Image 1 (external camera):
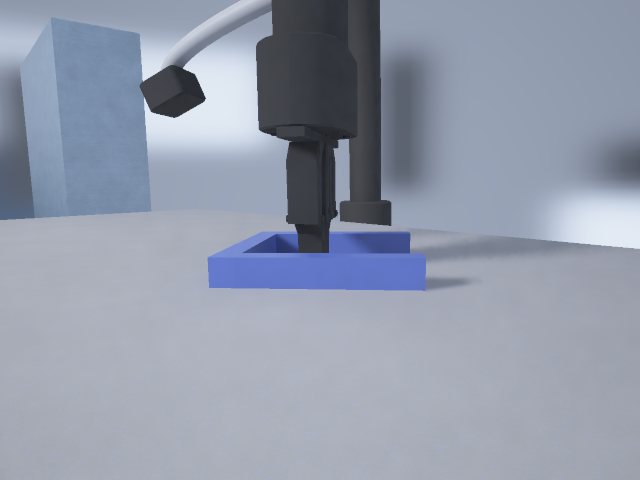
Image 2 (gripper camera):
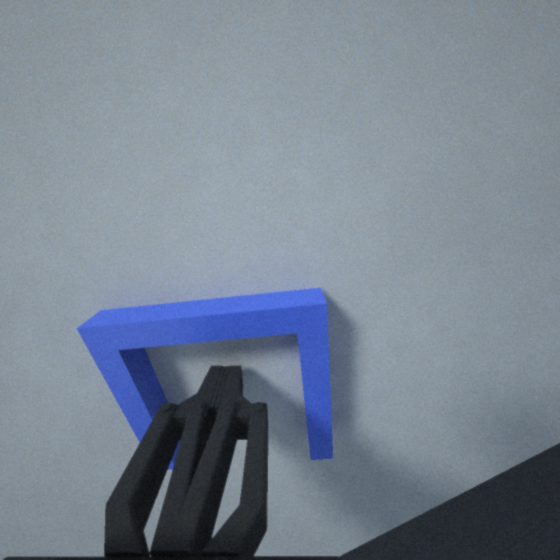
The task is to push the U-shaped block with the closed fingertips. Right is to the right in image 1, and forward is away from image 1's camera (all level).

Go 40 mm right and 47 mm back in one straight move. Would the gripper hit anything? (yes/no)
yes
